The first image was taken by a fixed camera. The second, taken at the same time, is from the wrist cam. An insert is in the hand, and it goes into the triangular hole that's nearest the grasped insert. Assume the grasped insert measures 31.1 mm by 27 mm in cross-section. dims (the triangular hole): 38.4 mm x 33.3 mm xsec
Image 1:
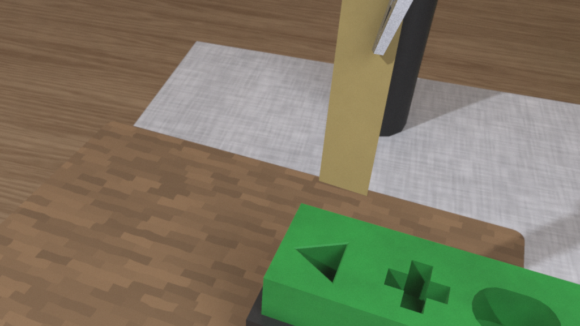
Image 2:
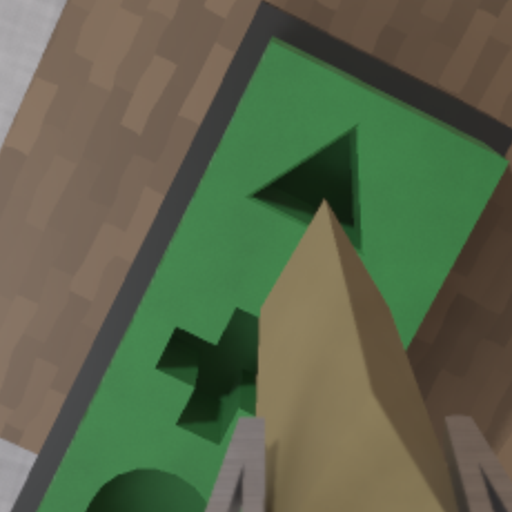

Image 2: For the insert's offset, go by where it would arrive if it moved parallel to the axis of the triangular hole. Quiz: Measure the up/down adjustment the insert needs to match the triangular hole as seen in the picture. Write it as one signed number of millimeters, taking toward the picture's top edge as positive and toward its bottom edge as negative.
+5.3 mm
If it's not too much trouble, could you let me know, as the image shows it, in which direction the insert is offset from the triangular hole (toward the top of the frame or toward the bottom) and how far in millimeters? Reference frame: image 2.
Toward the bottom of the frame, 5.3 mm
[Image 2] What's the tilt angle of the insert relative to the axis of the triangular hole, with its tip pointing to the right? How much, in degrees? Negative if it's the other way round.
0
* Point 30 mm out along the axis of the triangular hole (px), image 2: [328, 212]
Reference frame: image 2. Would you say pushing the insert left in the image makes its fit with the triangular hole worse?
Yes
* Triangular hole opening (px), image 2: [323, 192]
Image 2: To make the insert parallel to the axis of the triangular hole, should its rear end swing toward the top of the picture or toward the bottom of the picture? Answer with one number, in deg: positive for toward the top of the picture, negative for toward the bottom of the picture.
0
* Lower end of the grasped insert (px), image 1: [347, 179]
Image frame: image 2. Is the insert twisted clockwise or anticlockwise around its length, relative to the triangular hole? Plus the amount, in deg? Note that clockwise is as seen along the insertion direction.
Anticlockwise, 27°
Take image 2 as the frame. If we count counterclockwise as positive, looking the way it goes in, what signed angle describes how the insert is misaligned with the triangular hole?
27°
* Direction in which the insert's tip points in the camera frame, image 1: [-0.07, 0.77, 0.64]
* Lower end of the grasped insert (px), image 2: [324, 272]
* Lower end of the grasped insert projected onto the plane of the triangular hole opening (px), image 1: [333, 260]
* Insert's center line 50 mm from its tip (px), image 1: [358, 113]
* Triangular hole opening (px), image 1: [325, 257]
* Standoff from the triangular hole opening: 75.8 mm
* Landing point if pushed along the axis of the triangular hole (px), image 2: [313, 209]
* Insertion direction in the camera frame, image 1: [-0.07, 0.77, 0.64]
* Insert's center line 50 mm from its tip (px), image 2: [336, 338]
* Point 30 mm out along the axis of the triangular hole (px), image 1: [329, 227]
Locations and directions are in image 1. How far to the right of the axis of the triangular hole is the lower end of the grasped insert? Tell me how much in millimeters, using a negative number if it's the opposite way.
5.9
